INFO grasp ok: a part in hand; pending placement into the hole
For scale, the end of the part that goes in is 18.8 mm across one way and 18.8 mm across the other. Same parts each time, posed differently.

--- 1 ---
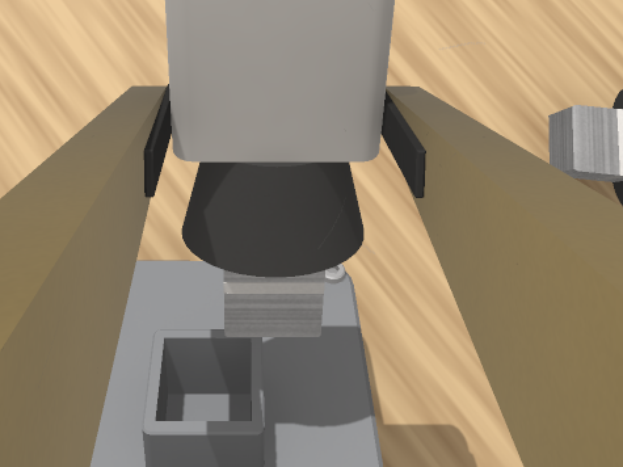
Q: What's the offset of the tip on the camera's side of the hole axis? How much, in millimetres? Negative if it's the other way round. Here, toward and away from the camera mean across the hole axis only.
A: -4

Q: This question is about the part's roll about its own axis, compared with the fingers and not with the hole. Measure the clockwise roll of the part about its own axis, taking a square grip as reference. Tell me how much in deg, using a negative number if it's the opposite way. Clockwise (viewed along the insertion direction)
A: 0.0

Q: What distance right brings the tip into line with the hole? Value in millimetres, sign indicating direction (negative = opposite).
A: -14
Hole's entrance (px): (205, 377)

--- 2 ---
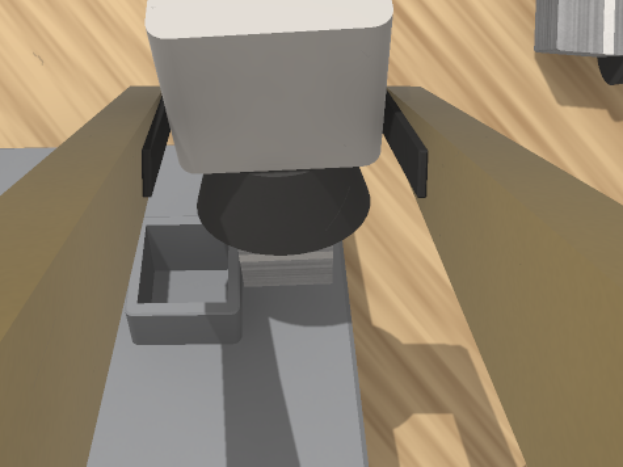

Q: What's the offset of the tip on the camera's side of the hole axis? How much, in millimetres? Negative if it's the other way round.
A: -1

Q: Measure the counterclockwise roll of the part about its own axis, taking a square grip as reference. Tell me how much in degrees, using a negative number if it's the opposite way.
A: 0.4

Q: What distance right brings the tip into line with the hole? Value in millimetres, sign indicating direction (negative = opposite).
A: -23
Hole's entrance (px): (185, 261)

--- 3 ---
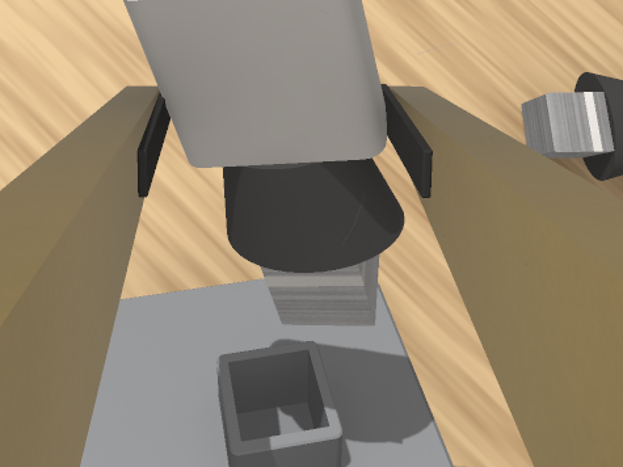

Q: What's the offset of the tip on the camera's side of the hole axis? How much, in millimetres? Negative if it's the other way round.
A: -2

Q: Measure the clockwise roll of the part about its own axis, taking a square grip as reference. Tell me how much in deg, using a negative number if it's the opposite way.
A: 11.9

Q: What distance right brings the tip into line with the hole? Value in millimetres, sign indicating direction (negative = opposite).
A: -12
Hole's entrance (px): (276, 393)

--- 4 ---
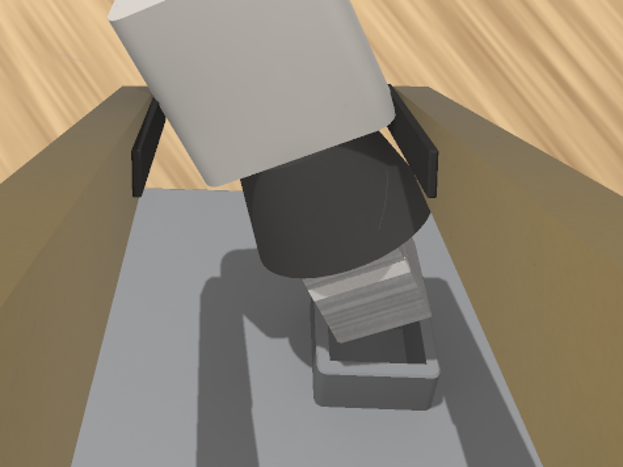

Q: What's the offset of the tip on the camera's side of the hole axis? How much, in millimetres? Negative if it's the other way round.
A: 2

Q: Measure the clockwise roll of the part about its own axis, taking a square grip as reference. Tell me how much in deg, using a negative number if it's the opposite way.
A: 2.4

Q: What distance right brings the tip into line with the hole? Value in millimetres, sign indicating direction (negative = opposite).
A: 0
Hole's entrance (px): (373, 318)

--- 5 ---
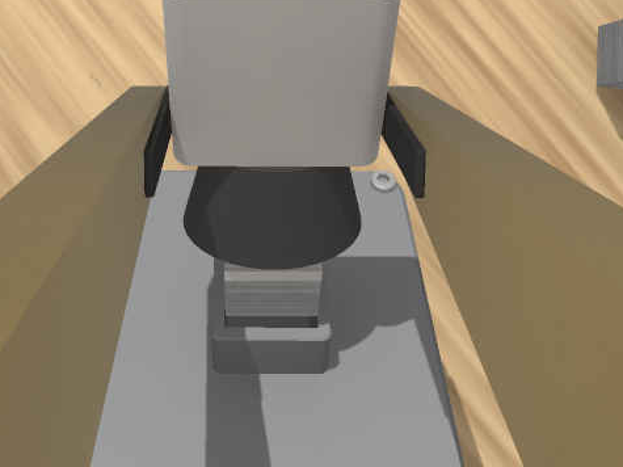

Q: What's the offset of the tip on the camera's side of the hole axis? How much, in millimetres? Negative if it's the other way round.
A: 0

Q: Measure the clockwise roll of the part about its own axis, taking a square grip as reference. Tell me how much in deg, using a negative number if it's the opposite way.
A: 0.0

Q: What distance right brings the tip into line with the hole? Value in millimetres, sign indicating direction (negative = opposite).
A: 0
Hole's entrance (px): (269, 285)

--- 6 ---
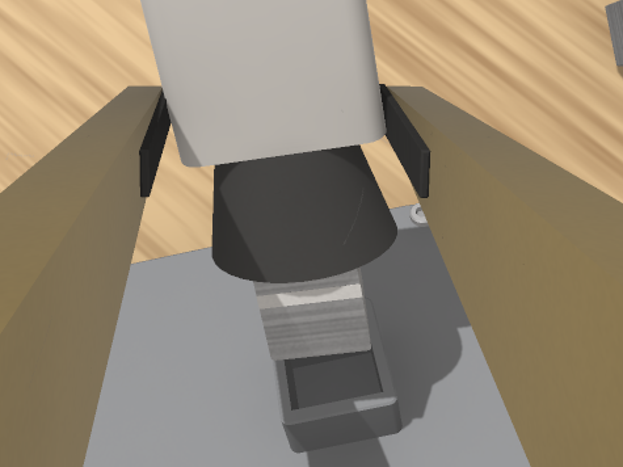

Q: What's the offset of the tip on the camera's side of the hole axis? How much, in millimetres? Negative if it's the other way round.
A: 4

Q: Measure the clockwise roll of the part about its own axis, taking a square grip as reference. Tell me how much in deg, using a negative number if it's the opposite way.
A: 3.3

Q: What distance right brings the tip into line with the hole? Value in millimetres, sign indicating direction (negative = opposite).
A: 0
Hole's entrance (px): (328, 356)

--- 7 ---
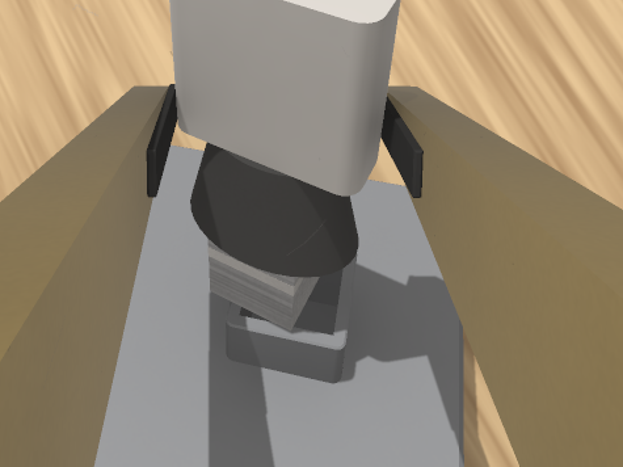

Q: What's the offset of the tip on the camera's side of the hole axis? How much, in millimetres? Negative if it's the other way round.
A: -1

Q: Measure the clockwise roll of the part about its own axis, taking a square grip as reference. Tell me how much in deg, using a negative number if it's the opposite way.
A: 28.6

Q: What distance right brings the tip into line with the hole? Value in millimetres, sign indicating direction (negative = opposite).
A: 5
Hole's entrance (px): (294, 284)

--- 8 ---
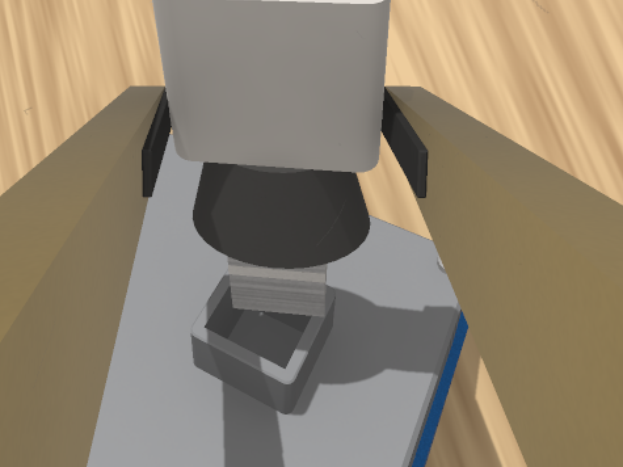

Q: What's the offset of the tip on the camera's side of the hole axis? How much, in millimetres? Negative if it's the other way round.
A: -3

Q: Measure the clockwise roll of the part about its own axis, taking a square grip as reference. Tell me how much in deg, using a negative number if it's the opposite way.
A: 7.8

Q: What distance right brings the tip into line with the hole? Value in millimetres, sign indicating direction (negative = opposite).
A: -4
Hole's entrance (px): (264, 310)
